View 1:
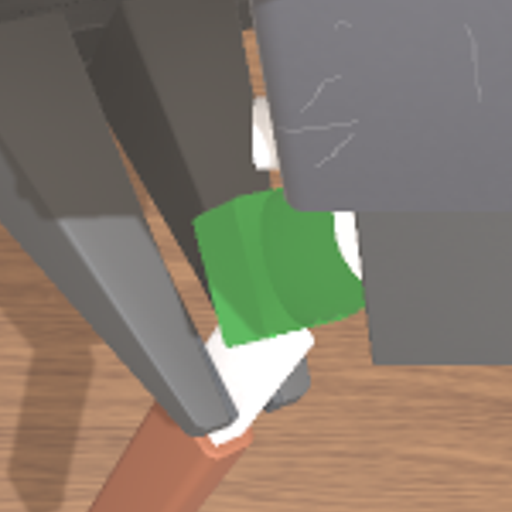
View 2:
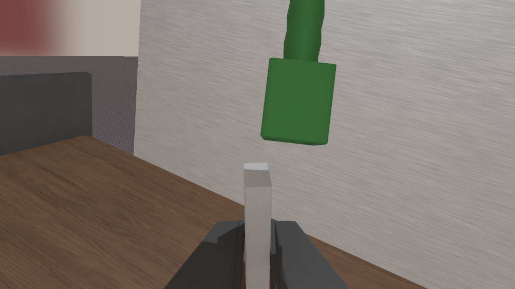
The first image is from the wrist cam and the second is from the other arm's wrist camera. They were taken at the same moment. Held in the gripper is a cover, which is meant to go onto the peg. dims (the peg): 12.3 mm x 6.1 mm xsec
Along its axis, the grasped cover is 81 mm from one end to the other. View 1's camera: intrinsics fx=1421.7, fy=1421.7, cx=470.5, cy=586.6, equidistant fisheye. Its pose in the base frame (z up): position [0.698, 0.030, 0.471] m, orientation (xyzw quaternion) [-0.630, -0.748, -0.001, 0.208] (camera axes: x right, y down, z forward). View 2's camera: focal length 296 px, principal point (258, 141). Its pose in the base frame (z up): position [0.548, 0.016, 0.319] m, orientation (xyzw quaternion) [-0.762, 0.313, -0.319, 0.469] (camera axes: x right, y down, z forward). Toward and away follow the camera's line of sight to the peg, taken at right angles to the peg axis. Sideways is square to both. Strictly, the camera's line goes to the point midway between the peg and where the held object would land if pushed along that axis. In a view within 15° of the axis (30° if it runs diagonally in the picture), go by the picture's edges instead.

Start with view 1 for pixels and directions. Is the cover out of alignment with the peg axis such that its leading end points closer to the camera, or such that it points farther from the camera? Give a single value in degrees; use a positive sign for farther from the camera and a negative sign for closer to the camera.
+18
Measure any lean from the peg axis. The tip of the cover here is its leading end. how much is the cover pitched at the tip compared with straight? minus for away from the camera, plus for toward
-18°
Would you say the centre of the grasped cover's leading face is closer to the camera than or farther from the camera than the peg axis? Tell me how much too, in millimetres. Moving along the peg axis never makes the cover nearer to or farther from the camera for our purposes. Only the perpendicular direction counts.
4.2 mm closer
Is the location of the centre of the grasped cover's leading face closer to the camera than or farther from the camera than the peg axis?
closer
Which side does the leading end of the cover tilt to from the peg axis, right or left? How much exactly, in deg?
15° left
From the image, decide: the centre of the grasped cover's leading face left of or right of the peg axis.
left
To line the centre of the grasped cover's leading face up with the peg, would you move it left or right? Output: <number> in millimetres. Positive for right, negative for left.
+6.9
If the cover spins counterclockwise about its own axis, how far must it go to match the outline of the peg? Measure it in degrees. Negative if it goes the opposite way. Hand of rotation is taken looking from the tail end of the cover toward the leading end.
+7
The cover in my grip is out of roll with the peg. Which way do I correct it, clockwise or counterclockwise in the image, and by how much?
Counterclockwise, by 7°.
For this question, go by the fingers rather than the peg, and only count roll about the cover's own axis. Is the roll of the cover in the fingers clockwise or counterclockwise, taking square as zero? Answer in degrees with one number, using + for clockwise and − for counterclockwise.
-31
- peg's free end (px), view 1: (278, 314)
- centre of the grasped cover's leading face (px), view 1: (248, 273)
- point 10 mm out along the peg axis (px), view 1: (303, 280)
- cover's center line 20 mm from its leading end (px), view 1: (309, 252)
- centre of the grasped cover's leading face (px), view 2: (290, 141)
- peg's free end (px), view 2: (256, 173)
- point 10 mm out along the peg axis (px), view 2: (256, 134)
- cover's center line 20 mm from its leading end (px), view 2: (301, 50)
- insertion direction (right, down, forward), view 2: [0.00, 0.93, 0.36]
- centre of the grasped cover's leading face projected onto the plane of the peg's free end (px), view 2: (288, 181)
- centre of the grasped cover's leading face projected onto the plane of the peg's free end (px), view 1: (226, 307)
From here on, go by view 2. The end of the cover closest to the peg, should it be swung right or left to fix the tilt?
It should be swung right.
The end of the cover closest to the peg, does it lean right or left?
It leans left.
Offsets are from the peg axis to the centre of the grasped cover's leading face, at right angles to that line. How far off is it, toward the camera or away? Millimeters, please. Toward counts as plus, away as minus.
+3.2 mm
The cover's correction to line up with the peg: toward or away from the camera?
Away
